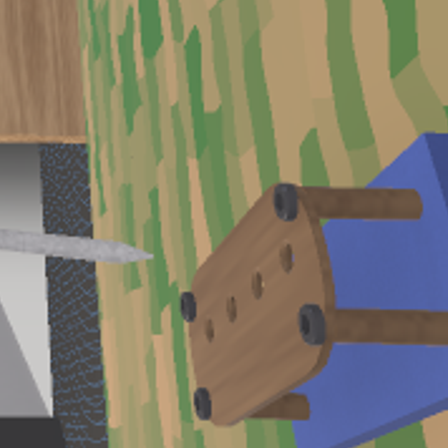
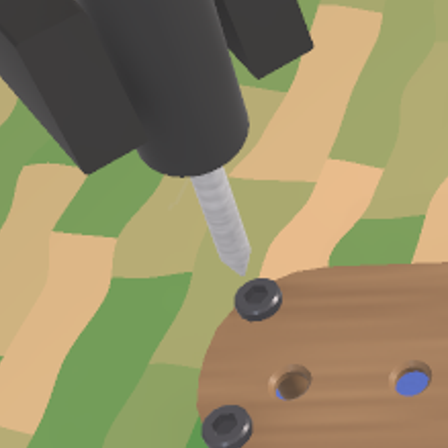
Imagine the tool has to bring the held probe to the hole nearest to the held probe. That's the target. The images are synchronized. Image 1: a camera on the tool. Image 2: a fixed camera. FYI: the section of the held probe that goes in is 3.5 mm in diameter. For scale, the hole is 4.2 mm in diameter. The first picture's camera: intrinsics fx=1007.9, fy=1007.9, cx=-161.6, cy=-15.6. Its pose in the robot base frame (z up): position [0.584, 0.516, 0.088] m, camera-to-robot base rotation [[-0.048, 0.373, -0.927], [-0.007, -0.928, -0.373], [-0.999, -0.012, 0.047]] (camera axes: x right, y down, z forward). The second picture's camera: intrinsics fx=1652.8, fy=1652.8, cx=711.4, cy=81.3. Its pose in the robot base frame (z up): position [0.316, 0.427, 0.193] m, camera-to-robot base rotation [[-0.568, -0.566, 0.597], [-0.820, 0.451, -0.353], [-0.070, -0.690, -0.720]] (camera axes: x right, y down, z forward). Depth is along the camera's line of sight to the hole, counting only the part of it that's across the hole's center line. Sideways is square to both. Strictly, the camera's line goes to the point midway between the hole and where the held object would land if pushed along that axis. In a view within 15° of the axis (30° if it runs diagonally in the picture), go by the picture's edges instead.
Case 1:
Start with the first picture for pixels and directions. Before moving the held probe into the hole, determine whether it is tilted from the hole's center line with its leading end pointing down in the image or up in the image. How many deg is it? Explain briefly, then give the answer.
Leading end at x=153, y=256
20 mm back along its center line: x=27, y=242
If it were straight, that would be at x=28, y=253
The difference has a component of 11.2 px up in the image
At about 6.28 px/mm, that's 11.2 / 6.28 = 1.8 mm
Its tail end leans asin(1.8 / 20) = 5° that way, so its leading end points down in the image
=> 5 degrees down
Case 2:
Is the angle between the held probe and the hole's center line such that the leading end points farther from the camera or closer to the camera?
Closer
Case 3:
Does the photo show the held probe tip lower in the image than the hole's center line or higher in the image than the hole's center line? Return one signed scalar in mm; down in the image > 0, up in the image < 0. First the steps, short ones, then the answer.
Leading end at x=153, y=256, hole at x=286, y=256
Gap along the axis ≈ 21.3 mm
Pushed straight in, it lands at x=287, y=259
Its miss has a component of 3.3 px down in the image
Scale that way ≈ 6.45 px/mm
Offset = 3.3 / 6.45 = 0.5 mm
=> 0.5
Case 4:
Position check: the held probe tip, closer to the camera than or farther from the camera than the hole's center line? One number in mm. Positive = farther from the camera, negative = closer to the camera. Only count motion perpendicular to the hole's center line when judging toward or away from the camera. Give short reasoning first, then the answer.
The first picture: leading end at x=153, y=256, hole at x=286, y=256
The second picture: leading end at x=242, y=274, hole at x=289, y=382
Let g be the gap along the axis, d the offset away from the first picture's camera, and s the offset downward in the first picture
s ≈ 0.5 mm
In the first picture it looks 19.8 mm out along the axis: 0.93 g + 0.35 d = 19.8
In the second picture it looks 13.5 mm out along the axis: 0.61 g - 0.59 d + 0.53 s = 13.5
Solving: g = 21.4 mm, d = -0.3 mm
=> -0.3
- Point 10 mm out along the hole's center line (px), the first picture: x=223, y=254
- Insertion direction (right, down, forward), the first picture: [1.00, 0.01, -0.05]
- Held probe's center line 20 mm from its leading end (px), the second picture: x=209, y=180
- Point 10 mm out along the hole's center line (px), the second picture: x=268, y=335
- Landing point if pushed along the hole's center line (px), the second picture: x=290, y=378
